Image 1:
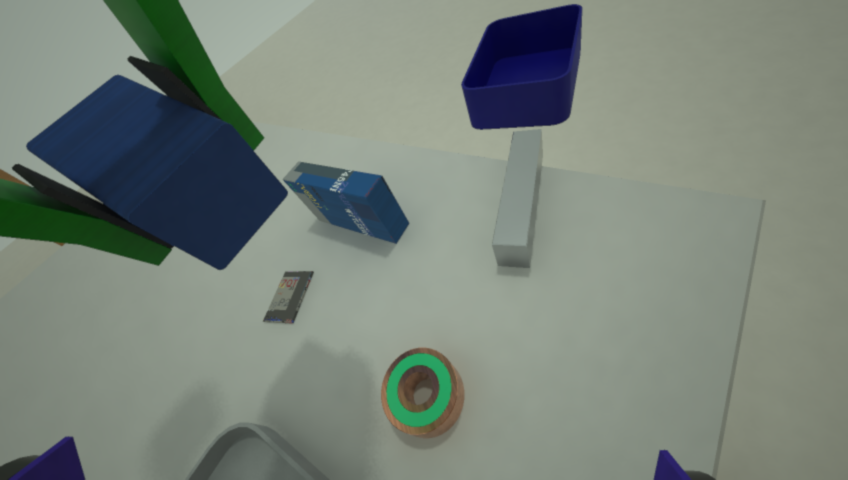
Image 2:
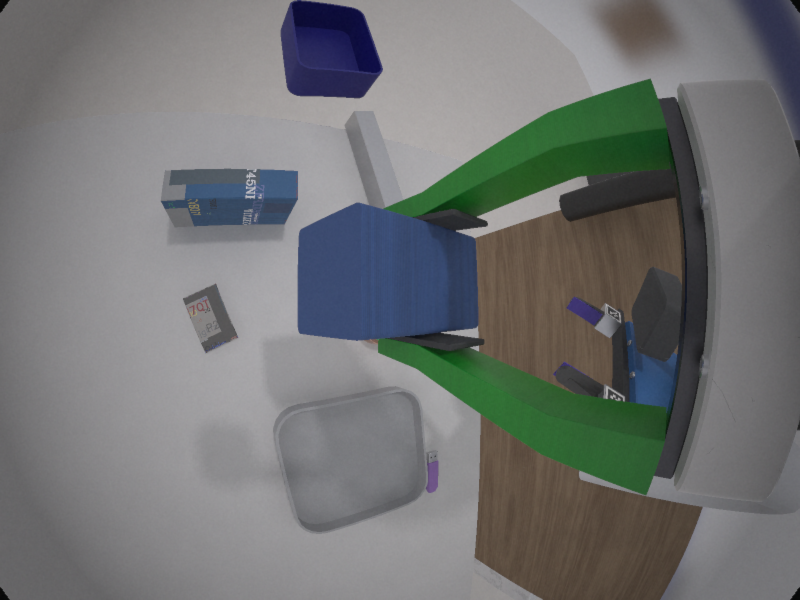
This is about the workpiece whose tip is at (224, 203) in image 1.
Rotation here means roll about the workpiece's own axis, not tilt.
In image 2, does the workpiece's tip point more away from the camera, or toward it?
away
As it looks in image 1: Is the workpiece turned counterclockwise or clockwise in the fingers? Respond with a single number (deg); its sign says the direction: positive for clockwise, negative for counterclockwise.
4
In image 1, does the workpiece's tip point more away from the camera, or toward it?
toward
